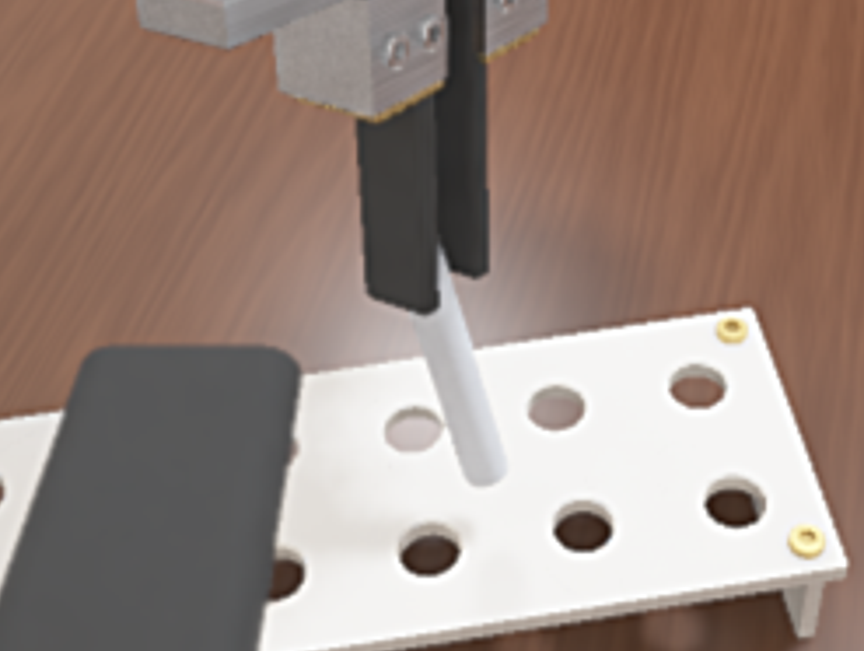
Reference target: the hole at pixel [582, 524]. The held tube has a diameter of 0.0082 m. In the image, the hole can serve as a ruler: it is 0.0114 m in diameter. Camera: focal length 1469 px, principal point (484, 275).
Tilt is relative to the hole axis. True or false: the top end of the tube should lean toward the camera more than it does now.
True
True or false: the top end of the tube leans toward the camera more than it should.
False
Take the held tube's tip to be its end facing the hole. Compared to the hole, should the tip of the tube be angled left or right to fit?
Left.
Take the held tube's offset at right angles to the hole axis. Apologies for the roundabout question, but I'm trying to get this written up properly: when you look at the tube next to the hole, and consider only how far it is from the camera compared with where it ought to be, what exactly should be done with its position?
Move it closer to the camera
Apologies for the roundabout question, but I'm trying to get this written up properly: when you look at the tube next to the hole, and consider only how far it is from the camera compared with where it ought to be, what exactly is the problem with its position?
It's too far from the camera
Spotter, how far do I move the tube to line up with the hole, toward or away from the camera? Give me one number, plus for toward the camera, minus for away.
+3 mm
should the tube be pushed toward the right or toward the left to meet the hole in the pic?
toward the right
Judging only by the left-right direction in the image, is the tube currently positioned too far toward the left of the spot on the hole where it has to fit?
Yes
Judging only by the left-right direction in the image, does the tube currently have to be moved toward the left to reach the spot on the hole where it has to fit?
No
